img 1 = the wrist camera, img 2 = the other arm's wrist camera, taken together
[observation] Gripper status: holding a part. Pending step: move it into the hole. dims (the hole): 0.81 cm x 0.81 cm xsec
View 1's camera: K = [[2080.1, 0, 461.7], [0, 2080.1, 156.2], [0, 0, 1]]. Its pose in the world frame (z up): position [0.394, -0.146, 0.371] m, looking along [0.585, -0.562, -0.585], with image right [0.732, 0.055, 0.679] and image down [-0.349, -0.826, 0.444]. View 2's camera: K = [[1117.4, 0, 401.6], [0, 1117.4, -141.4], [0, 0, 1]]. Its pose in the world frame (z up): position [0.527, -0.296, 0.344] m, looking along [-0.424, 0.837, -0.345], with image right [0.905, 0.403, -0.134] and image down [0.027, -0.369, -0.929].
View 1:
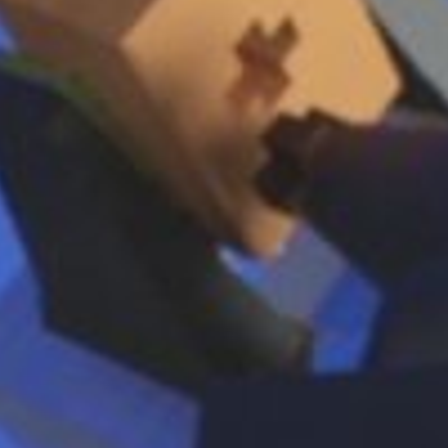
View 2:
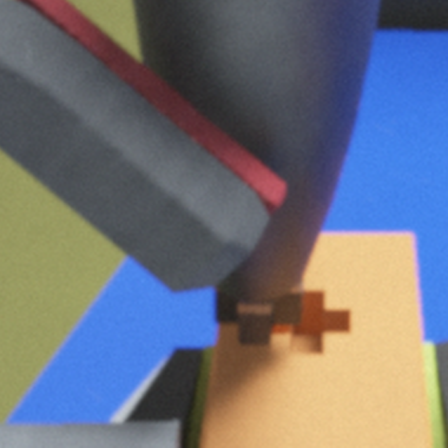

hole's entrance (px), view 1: [263, 66]
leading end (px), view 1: [285, 154]
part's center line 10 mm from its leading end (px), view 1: [392, 201]
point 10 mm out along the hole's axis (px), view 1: [368, 110]
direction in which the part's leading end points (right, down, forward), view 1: [-0.80, -0.33, 0.50]
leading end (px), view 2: [259, 313]
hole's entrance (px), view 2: [308, 321]
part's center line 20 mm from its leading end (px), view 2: [258, 127]
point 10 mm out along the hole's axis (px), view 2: [309, 236]
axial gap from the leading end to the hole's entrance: 4.1 mm
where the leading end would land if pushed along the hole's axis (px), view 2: [259, 348]
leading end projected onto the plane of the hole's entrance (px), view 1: [243, 135]

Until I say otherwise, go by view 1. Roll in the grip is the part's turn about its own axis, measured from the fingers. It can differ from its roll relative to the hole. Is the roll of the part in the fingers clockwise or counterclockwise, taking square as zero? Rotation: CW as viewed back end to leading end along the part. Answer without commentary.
counterclockwise

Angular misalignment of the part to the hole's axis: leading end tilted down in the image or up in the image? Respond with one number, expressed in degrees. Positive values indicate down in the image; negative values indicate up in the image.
0
